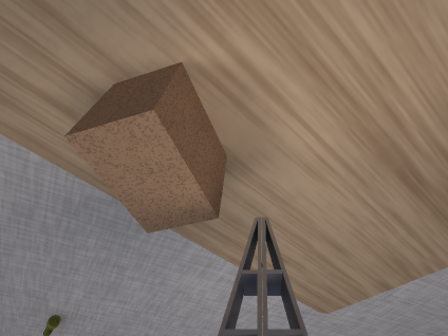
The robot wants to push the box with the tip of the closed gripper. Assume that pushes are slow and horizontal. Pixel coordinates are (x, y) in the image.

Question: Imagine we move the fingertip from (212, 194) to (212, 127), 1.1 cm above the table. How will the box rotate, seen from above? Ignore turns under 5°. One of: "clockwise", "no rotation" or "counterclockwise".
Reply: counterclockwise
